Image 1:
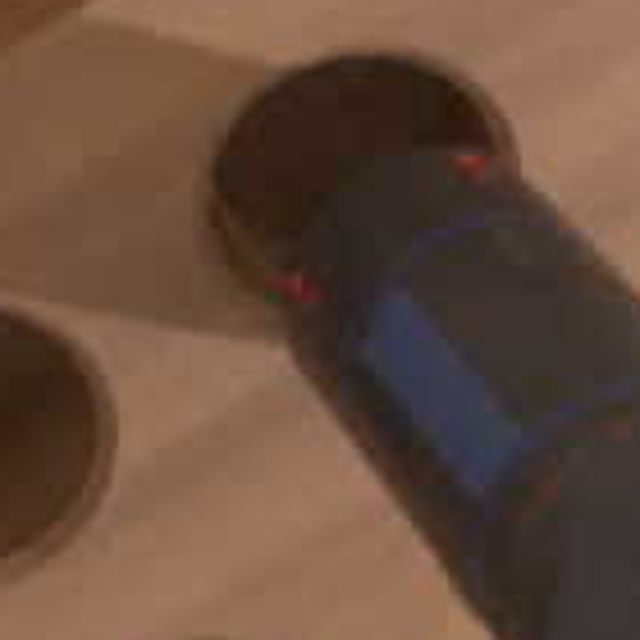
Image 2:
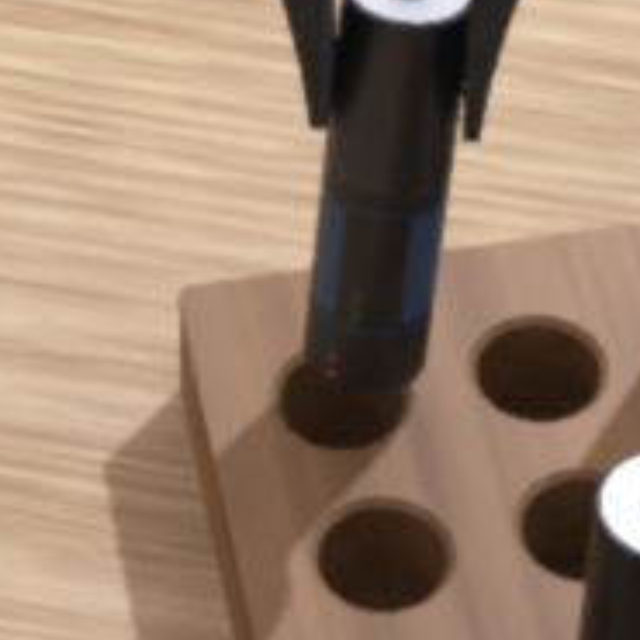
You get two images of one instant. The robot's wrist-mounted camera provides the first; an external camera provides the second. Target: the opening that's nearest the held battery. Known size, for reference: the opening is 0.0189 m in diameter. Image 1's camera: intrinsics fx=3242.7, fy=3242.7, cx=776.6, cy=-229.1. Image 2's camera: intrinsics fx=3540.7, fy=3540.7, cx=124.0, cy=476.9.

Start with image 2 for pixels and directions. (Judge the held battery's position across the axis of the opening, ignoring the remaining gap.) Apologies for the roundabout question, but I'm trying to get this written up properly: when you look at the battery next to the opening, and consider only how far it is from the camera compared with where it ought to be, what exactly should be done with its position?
Move it closer to the camera
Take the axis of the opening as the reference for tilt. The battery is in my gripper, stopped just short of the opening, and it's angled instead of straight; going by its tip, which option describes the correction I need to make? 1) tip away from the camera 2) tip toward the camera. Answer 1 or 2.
1
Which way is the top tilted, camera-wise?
Away from the camera.
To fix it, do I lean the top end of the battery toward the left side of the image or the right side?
Left side
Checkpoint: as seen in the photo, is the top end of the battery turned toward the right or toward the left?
right
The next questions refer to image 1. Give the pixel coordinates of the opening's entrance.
(359, 198)
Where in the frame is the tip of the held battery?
(419, 280)
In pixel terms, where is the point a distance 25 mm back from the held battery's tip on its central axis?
(577, 467)
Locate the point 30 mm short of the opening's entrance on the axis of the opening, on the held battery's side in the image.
(439, 420)
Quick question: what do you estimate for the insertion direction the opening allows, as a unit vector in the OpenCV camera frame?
[-0.27, -0.29, 0.92]
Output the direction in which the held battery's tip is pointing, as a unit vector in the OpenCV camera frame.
[-0.44, -0.28, 0.85]
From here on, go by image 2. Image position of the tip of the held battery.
(364, 354)
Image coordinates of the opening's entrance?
(341, 396)
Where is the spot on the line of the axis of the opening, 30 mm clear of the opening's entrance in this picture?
(346, 262)
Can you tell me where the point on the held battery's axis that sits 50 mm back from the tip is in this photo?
(398, 77)
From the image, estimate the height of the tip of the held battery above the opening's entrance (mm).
7.6 mm
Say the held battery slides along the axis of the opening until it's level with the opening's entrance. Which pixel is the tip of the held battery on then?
(362, 387)
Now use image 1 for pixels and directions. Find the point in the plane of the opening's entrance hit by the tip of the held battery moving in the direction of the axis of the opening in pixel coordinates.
(400, 229)
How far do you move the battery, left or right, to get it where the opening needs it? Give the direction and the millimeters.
1.7 mm left
